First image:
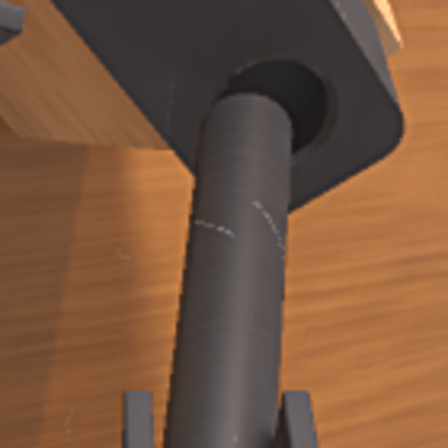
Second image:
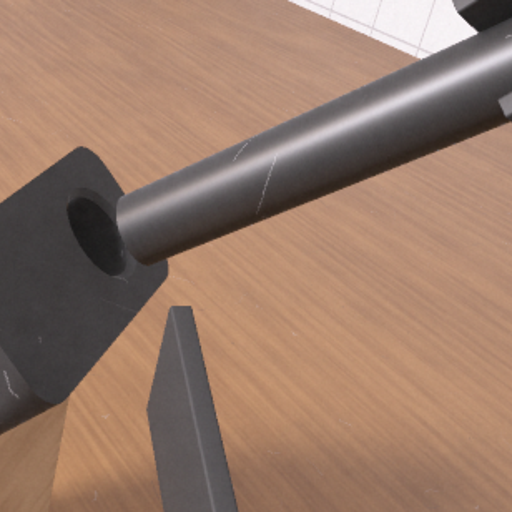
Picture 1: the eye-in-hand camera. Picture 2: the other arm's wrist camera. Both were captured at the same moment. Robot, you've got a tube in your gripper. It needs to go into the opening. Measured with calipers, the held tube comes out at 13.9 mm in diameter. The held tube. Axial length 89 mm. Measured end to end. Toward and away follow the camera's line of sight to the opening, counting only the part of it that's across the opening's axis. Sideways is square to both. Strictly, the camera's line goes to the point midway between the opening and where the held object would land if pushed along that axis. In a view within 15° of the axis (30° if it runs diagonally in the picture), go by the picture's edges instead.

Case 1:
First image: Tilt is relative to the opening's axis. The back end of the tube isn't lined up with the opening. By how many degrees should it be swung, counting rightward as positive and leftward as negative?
+8°
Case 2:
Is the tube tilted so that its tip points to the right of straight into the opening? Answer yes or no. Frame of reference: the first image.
yes
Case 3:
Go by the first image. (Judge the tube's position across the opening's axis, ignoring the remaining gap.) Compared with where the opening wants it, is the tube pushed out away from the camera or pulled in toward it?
Pulled in
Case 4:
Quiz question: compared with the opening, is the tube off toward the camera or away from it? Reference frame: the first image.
Toward it
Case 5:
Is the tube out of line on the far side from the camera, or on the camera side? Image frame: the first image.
On the camera side, 3.7 mm.
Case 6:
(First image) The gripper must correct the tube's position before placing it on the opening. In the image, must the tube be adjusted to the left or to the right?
To the right
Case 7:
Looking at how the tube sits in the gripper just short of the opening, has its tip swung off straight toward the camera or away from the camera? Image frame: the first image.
Its tip has swung 2° toward the camera.
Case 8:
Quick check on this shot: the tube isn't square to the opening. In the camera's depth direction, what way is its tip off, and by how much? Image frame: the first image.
Toward the camera, 2°
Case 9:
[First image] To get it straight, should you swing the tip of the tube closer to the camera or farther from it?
farther
